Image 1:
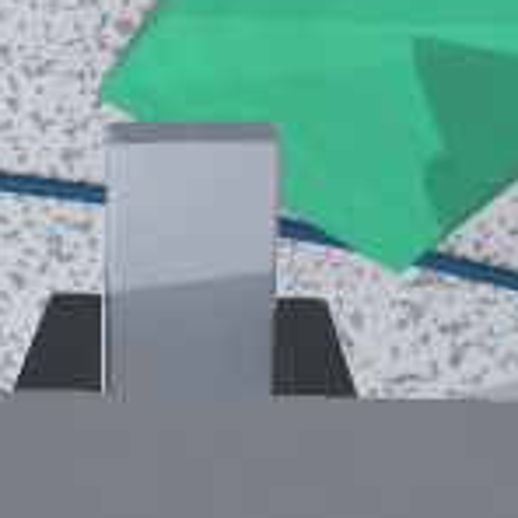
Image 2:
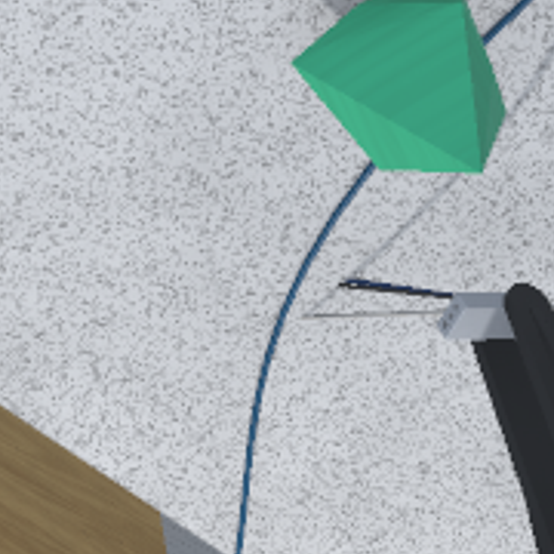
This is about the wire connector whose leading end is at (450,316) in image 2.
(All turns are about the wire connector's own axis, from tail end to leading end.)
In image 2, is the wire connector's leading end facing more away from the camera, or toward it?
toward
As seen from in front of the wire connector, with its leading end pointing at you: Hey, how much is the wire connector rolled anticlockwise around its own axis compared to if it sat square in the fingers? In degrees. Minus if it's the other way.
6
